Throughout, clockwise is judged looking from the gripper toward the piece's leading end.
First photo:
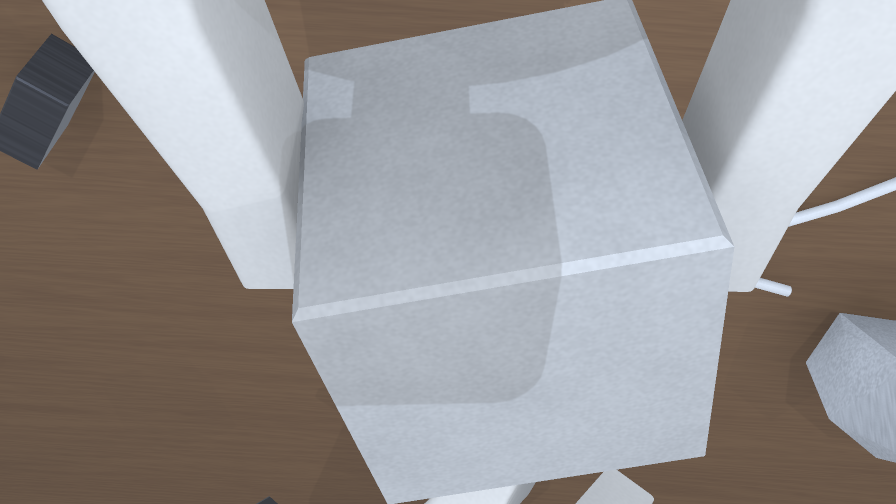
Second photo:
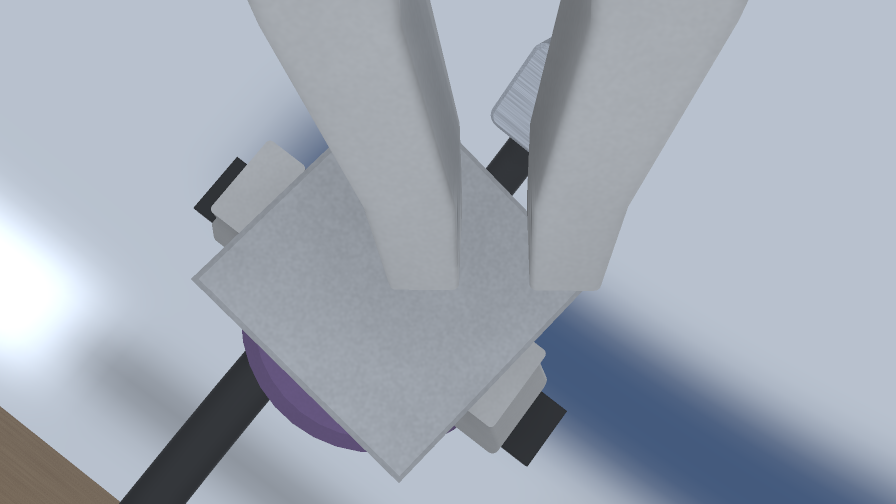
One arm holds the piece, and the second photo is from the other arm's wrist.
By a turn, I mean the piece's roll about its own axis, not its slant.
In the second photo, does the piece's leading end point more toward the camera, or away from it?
toward
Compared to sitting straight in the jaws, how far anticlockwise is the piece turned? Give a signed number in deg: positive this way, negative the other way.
7
